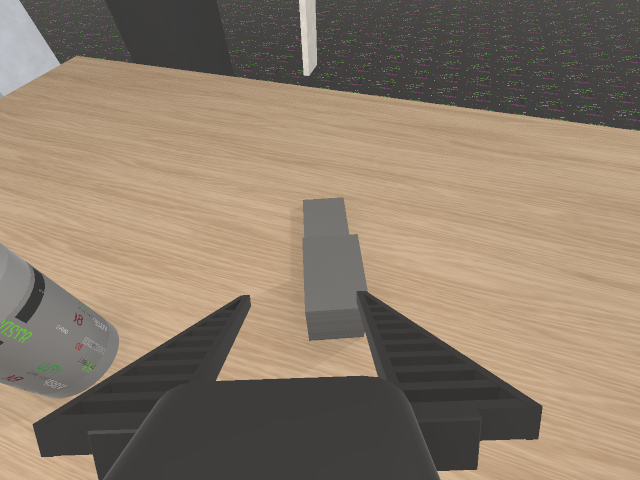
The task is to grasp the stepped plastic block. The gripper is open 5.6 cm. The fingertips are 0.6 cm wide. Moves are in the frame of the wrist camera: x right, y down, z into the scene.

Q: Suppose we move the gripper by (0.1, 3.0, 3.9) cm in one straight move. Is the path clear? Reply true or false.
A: true
